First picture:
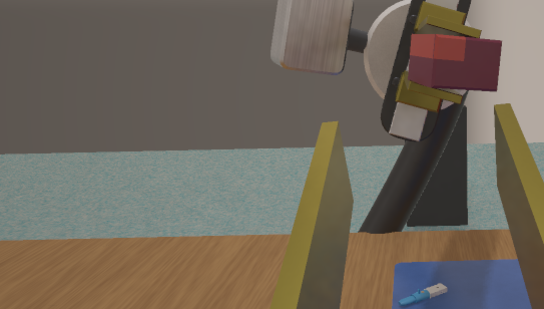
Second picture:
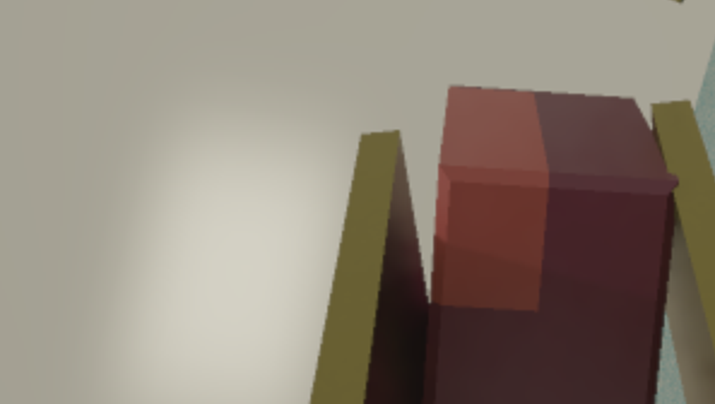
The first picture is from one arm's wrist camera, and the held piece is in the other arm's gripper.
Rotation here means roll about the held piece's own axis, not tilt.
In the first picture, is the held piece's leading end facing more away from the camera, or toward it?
Toward
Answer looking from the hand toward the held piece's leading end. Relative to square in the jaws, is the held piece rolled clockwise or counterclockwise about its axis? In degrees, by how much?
Clockwise, 10.6°
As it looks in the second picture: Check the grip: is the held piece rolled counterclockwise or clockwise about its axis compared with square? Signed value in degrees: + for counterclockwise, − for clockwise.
-10.6
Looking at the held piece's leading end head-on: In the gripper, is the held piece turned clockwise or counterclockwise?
Counterclockwise
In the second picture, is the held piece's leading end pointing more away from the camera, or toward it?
Away
